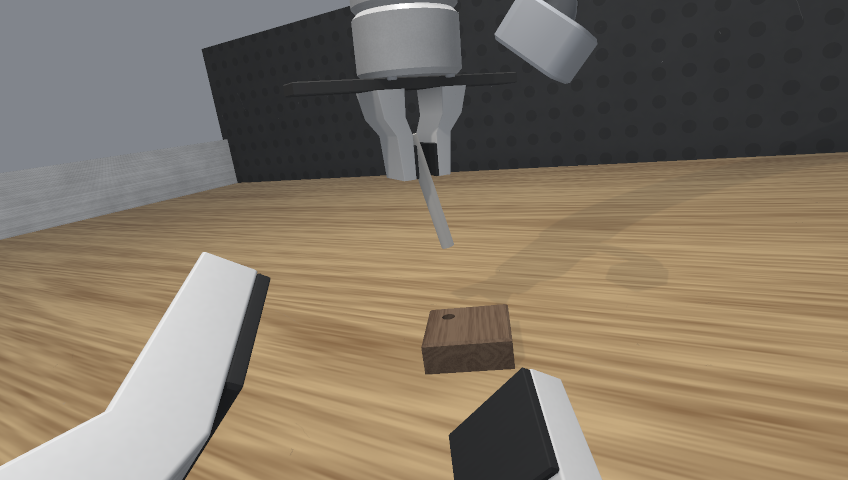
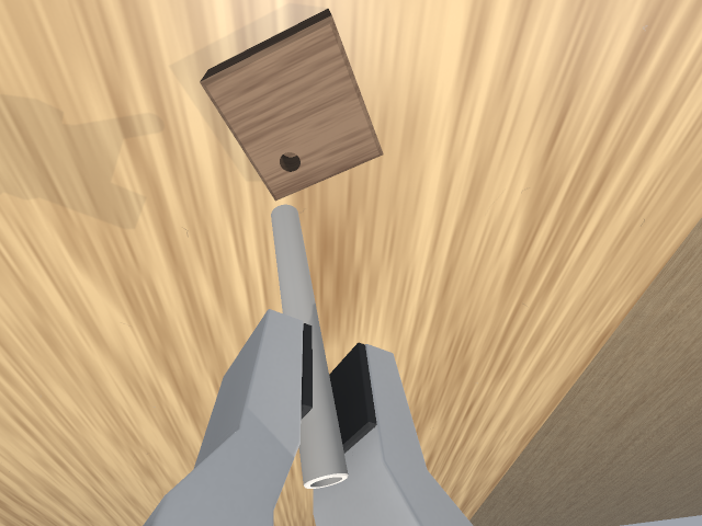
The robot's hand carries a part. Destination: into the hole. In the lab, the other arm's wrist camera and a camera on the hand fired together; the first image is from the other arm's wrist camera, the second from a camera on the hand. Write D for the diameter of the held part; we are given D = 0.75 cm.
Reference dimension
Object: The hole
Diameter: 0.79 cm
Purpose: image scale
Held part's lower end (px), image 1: (447, 246)
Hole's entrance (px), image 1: (448, 316)
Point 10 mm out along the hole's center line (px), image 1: (446, 301)
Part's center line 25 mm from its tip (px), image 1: (434, 206)
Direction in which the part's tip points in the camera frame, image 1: [0.32, 0.91, 0.26]
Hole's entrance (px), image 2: (290, 162)
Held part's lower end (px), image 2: (284, 215)
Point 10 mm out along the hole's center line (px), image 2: (289, 174)
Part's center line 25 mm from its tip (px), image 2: (295, 285)
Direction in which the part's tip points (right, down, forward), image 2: [-0.21, -0.75, 0.63]
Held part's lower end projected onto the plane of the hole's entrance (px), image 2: (287, 148)
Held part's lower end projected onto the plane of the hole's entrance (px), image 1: (457, 317)
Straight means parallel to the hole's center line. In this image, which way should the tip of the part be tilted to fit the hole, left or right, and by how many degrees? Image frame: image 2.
Right, 7 degrees
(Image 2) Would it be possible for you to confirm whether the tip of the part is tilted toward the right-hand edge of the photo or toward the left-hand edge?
It is tilted toward the left-hand edge.
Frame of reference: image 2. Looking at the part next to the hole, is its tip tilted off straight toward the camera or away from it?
Its tip is tilted off toward the camera.
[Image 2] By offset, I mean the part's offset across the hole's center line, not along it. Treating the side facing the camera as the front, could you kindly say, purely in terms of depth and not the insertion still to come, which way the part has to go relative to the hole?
Toward the back
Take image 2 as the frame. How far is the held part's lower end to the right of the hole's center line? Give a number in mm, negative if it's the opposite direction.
-1
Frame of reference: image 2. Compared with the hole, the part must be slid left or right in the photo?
Right
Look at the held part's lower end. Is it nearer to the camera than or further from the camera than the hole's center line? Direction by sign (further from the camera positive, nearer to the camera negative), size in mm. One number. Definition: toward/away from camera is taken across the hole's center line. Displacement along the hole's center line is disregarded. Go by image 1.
-2
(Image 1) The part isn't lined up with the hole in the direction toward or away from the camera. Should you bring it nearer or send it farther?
Farther
